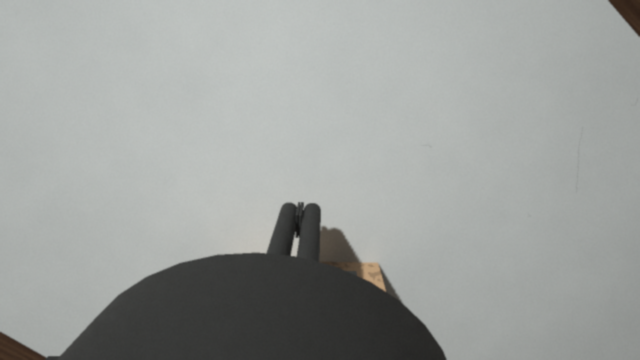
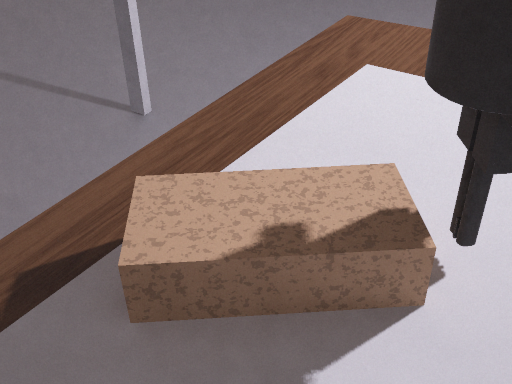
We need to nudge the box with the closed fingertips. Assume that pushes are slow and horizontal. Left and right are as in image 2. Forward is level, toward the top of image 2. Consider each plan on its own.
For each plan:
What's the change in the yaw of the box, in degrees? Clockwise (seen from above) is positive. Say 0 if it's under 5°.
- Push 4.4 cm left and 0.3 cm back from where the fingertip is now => 0
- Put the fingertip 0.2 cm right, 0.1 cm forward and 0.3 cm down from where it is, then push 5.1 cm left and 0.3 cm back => 0
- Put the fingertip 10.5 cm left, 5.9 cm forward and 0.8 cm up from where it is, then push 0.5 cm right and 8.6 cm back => 25
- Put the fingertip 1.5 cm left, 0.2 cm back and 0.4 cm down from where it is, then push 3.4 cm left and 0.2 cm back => 0
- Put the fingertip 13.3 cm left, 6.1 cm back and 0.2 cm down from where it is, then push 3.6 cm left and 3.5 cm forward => 19
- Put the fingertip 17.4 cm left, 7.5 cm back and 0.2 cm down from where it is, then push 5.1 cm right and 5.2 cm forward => 11
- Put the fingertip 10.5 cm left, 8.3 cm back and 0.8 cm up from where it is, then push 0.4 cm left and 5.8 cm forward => 0
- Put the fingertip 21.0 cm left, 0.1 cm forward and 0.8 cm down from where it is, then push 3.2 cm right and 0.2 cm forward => 0
